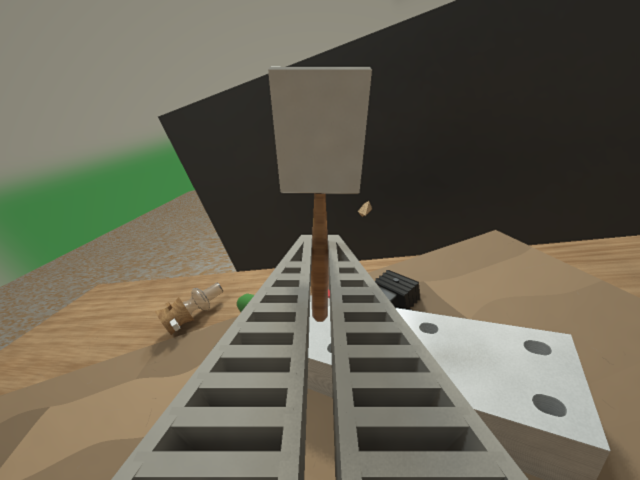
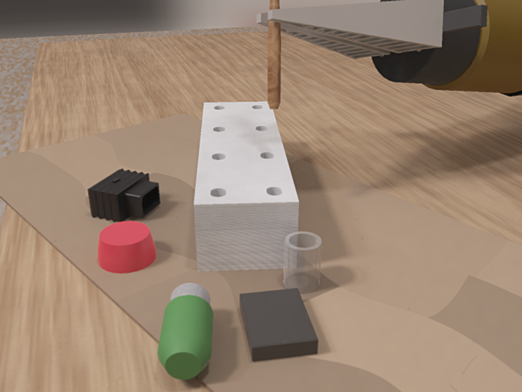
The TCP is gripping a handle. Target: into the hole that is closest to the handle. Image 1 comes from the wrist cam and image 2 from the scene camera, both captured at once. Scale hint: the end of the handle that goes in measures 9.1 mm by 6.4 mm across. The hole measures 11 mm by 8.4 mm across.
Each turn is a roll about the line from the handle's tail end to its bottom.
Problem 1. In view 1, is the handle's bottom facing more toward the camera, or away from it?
Away
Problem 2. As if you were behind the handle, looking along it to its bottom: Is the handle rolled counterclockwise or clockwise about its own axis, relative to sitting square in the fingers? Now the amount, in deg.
Clockwise, 2°
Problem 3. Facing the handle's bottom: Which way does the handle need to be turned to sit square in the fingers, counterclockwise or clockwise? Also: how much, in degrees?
Clockwise, 2°
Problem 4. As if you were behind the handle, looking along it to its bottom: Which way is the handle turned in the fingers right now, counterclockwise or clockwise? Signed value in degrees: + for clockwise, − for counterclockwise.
2
